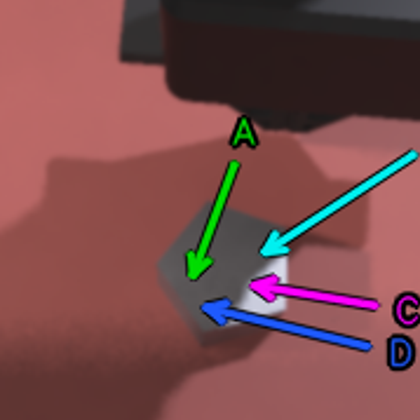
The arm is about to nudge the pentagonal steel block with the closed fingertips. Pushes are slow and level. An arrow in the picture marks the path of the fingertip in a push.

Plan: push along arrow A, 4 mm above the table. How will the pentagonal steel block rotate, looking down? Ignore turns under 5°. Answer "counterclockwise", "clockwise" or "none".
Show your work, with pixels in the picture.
The push goes from [234, 164] to [193, 275].
In the picture, it goes mostly down.
The center of mass is at [226, 276]. Projected to the push's height, it's at [224, 282].
The push's line passes left of the center of mass.
Pushing down, left of the center of mass, turns it counterclockwise.
Answer: counterclockwise
